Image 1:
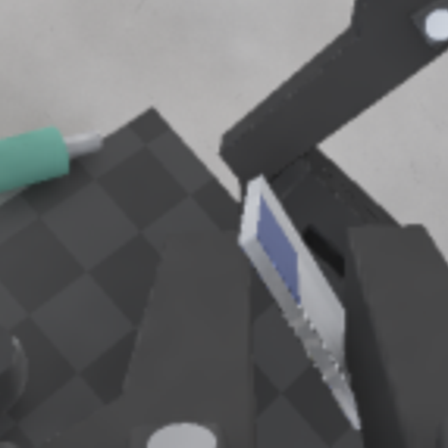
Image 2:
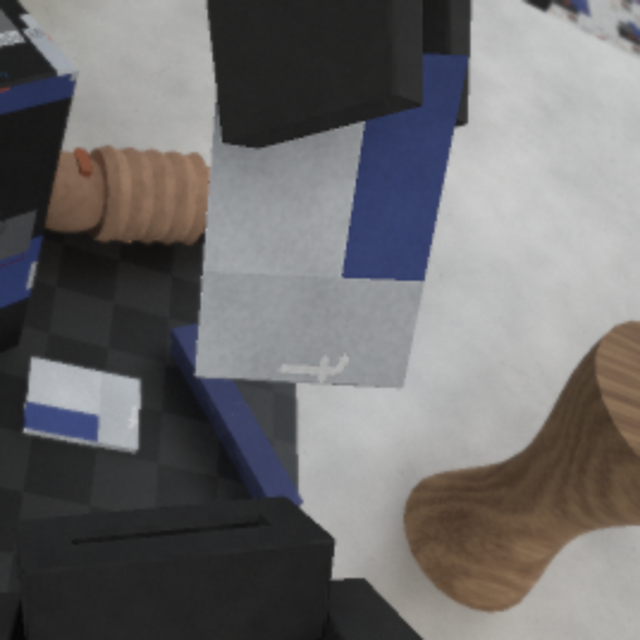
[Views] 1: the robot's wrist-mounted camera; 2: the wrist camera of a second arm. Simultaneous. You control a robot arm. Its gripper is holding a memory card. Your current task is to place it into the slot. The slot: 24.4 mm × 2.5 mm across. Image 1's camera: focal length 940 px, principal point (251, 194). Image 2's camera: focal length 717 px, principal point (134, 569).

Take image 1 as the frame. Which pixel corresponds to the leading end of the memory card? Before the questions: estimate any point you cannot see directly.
(300, 252)
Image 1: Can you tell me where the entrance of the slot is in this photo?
(360, 284)
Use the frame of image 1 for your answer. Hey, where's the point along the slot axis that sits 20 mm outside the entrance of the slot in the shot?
(379, 333)
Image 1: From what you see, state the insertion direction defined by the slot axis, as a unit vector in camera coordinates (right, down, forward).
[-0.02, -0.25, 0.97]
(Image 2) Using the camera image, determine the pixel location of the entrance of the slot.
(168, 529)
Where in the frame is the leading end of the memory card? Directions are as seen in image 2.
(297, 381)
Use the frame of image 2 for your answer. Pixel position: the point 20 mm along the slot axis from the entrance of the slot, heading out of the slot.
(168, 366)
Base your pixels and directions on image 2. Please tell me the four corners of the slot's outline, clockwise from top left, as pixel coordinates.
(70, 534), (257, 516), (264, 523), (73, 542)
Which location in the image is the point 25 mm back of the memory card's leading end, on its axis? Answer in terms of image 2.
(330, 135)
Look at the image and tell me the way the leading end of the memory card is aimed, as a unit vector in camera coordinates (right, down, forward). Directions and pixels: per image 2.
[-0.04, 0.91, 0.42]
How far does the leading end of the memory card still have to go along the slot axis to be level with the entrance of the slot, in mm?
17.5 mm
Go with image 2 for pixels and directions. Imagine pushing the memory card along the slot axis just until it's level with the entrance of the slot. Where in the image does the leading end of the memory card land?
(286, 519)
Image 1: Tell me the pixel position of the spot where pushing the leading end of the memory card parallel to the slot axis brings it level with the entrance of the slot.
(292, 218)
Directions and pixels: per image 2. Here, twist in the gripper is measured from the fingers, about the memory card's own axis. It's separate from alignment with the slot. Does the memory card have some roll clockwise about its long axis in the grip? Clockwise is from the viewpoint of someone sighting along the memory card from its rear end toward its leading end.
No
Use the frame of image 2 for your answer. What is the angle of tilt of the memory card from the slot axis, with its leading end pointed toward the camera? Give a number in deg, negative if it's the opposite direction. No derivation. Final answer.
1
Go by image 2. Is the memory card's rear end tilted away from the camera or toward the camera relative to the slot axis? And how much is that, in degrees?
Away, 1°
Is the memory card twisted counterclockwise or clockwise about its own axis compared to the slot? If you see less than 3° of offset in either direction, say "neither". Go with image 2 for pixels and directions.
Clockwise
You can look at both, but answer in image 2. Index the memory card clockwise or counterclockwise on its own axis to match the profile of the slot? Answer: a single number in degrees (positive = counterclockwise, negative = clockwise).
16
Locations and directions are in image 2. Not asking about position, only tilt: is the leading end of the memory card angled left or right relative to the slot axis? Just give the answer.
Left
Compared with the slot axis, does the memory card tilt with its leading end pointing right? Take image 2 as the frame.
No
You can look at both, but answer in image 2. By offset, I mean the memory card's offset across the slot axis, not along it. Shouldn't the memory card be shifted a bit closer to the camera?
Yes
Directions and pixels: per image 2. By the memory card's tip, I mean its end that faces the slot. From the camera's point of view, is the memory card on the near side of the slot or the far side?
The far side.
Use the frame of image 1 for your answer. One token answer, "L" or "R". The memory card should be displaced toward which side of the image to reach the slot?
R
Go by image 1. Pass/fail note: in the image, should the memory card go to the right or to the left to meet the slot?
To the right
